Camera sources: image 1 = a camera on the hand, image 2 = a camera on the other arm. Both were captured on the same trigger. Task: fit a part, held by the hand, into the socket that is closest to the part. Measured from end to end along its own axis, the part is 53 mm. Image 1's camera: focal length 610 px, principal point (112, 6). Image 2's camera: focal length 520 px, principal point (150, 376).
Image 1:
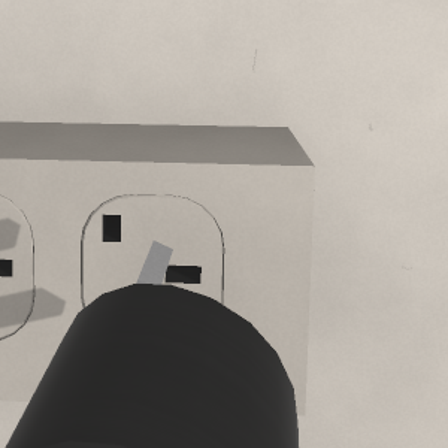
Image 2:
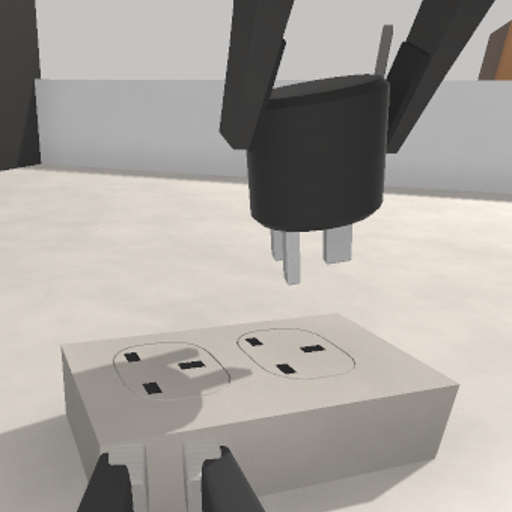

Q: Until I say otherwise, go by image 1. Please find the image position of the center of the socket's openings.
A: (151, 273)
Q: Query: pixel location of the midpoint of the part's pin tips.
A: (185, 328)
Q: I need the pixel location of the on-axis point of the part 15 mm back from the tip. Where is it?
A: (172, 383)
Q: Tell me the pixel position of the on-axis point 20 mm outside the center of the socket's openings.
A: (151, 326)
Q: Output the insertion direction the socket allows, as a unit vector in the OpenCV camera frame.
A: [0.07, -0.12, 0.99]
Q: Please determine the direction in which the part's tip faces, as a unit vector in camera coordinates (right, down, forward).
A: [0.26, -0.12, 0.96]
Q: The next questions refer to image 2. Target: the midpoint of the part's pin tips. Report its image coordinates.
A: (314, 264)
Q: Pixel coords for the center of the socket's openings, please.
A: (293, 351)
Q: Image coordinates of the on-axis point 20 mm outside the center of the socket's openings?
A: (302, 296)
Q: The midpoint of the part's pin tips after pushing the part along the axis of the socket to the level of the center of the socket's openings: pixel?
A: (301, 342)
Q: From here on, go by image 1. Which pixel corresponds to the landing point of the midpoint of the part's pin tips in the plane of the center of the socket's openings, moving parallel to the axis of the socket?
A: (180, 251)
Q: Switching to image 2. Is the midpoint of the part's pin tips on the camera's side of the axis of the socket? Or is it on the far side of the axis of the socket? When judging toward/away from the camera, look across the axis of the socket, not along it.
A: Far side
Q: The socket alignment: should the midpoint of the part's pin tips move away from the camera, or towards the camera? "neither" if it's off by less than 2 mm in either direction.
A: Towards
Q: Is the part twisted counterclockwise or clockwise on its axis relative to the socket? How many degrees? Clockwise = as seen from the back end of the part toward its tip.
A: 19 degrees clockwise
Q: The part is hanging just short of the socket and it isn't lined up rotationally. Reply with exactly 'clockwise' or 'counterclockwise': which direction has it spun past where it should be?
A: clockwise
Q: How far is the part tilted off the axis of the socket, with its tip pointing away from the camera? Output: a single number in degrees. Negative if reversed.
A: 7
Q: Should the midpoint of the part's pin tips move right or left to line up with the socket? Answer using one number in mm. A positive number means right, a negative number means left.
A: -2.1
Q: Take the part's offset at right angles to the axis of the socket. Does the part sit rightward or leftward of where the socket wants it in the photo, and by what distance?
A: Rightward, 2.1 mm
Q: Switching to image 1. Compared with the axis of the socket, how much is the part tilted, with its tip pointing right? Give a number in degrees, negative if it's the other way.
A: 11
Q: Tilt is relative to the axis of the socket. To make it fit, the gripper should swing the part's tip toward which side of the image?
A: Left
